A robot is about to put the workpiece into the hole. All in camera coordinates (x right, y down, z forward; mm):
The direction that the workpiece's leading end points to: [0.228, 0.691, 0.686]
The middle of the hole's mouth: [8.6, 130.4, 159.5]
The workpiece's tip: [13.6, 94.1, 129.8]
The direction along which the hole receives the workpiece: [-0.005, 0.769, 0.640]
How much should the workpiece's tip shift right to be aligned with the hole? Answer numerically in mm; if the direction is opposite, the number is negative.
-4.8
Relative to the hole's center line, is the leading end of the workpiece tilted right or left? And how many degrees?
13 degrees right
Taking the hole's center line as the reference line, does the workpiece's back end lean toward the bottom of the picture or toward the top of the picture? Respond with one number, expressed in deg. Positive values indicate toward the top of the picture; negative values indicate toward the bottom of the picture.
-5
